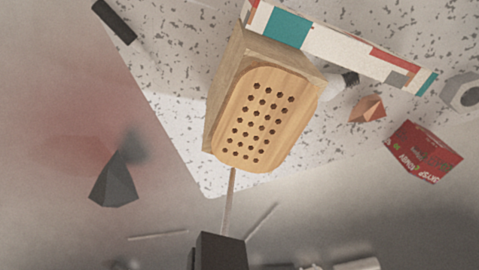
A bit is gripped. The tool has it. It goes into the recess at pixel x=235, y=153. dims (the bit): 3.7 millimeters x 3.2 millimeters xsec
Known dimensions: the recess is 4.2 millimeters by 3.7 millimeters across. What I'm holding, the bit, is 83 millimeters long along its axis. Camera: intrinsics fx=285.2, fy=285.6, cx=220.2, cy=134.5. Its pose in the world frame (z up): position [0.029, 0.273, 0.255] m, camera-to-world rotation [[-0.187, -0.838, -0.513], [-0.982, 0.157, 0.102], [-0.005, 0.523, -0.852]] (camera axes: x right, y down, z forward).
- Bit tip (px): [233, 169]
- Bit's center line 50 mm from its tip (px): [224, 228]
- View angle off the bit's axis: 33°
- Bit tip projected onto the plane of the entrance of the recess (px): [232, 159]
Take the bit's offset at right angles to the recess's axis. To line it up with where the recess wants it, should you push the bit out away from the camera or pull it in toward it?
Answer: Pull in
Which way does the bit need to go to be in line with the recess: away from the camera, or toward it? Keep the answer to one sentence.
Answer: It needs to go toward the camera.
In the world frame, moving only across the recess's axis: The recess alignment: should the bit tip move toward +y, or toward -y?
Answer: -y
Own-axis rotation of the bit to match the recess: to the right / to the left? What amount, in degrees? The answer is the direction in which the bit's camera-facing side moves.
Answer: Unclear from this view: somewhere between 20° left and 29° right. A closer look or another angle would help.
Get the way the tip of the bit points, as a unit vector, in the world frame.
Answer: [-0.11, -0.09, -0.99]
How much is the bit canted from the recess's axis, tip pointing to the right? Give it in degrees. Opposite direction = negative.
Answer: +6
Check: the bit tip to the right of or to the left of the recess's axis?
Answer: Left
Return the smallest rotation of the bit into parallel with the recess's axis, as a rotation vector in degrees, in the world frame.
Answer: [5, -7, 0]
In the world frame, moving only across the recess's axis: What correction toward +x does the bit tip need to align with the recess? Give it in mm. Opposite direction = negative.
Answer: +4.3
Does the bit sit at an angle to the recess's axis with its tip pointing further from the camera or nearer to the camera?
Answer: Further
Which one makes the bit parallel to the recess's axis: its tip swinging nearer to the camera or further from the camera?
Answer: Nearer
